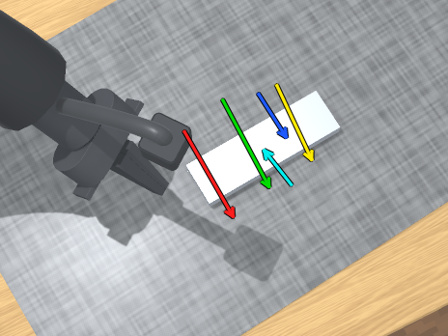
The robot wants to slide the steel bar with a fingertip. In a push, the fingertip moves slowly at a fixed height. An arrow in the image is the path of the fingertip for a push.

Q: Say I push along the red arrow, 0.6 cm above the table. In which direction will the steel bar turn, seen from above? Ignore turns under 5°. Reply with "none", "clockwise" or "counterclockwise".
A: counterclockwise
